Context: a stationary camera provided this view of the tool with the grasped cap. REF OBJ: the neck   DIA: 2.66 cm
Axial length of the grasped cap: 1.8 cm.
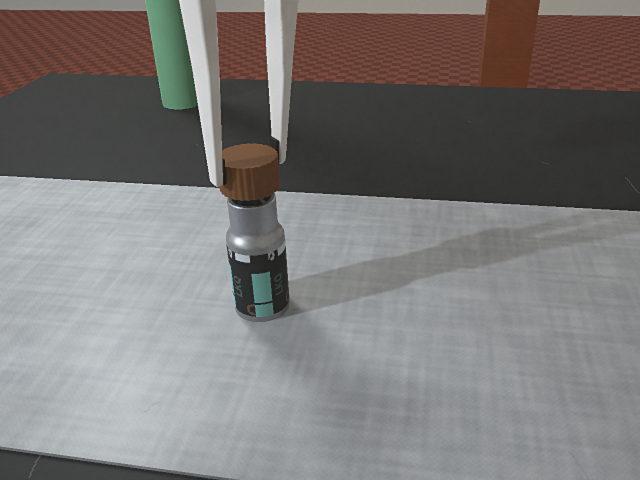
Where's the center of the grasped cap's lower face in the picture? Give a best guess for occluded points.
(249,186)
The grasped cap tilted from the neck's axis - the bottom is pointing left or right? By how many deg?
0°
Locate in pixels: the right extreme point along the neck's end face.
(274,194)
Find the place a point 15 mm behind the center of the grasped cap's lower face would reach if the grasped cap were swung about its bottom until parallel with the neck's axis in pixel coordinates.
(247,161)
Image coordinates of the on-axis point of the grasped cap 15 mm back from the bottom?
(247,161)
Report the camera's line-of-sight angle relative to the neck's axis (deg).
63°
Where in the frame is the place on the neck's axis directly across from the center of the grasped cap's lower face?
(250,186)
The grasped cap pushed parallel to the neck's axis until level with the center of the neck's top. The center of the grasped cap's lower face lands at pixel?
(251,196)
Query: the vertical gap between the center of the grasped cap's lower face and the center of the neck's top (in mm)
6.1 mm
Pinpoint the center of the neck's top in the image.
(251,196)
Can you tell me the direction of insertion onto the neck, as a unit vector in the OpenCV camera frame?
[0.03, 0.85, 0.53]
